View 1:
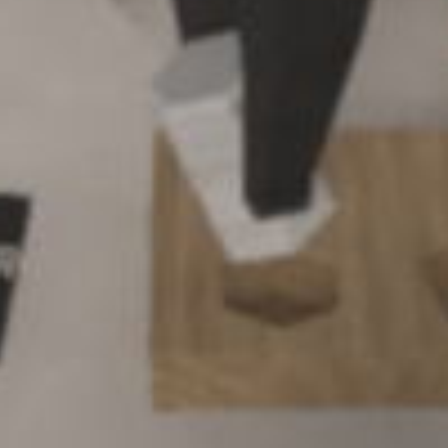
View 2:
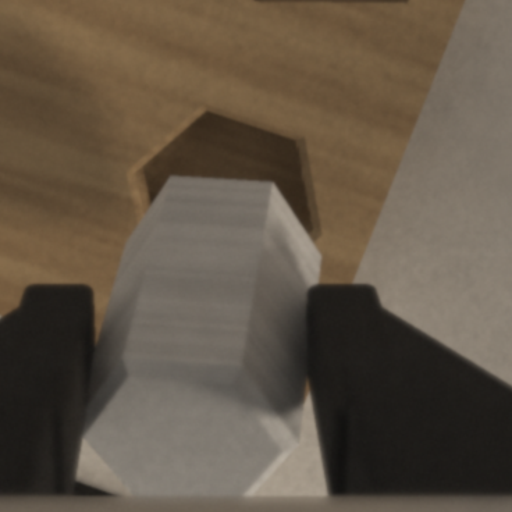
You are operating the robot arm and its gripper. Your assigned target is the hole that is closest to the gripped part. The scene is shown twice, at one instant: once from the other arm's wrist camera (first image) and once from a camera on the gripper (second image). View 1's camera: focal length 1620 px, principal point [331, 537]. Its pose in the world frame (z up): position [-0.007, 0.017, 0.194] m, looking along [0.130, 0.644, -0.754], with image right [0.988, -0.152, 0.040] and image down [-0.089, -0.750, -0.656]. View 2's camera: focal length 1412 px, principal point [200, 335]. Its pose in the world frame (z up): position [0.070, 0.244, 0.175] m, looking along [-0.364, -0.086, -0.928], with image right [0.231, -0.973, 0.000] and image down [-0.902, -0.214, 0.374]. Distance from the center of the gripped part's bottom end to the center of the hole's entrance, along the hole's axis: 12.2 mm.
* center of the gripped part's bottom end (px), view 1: [275, 224]
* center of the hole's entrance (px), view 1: [280, 281]
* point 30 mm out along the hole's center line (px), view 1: [283, 134]
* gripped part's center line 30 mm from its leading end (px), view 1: [207, 75]
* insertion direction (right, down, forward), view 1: [-0.04, 0.66, 0.75]
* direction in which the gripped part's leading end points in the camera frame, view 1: [0.32, 0.62, 0.71]
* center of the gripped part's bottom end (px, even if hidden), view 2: [224, 242]
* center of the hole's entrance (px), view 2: [225, 203]
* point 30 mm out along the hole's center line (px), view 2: [230, 290]
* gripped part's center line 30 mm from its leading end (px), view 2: [184, 434]
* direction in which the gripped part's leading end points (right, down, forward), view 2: [0.14, -0.66, 0.74]
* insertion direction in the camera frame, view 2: [0.00, -0.37, 0.93]
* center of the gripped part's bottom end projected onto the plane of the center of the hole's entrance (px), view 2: [222, 210]
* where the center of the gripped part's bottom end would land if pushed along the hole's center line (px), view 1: [274, 281]

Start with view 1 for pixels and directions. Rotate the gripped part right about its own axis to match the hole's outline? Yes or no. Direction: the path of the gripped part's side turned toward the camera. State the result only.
no

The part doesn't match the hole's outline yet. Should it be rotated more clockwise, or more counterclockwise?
It should be rotated more clockwise.

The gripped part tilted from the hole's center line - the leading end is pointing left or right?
right

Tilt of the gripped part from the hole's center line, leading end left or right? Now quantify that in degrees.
right, 21.1°

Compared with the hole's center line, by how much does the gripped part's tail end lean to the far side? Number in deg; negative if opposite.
0.3

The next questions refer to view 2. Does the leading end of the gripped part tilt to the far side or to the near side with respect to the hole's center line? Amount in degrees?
near side, 19.2°

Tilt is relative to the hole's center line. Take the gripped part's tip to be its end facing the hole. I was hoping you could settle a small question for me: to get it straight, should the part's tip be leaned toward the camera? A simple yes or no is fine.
No
